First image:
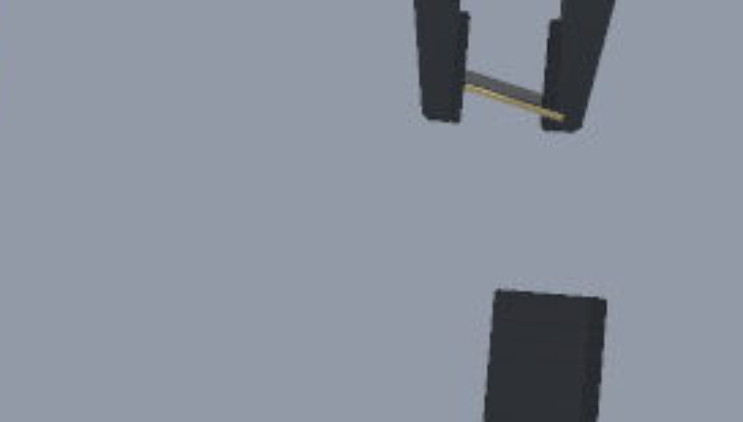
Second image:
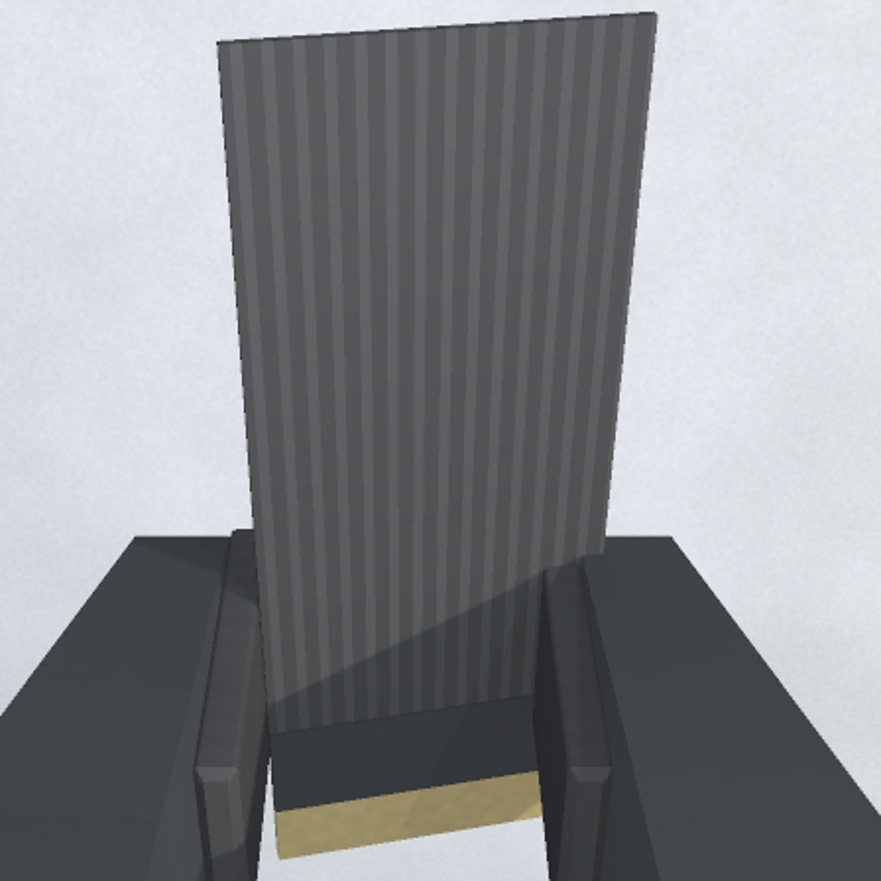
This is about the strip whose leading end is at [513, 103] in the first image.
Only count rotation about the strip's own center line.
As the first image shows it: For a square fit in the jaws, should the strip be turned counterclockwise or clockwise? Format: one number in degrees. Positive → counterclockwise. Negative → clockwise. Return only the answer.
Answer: 13
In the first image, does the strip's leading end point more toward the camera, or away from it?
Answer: Toward
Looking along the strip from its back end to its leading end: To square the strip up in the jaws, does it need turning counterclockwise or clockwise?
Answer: Clockwise
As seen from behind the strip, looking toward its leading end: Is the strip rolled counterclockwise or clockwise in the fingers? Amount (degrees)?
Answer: Counterclockwise, 13°
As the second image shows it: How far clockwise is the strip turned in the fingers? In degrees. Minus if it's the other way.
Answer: -13
